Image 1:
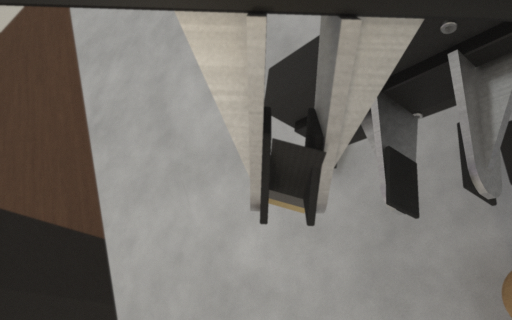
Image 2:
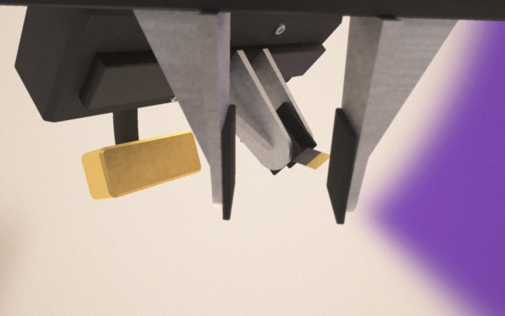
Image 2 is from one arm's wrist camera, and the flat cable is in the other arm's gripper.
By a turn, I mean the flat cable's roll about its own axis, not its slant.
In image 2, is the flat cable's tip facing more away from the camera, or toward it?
toward
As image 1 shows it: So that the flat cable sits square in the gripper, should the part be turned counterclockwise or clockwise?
counterclockwise
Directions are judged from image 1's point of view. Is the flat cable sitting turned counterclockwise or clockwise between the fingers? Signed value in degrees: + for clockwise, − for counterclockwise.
14
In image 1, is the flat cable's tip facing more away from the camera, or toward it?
away
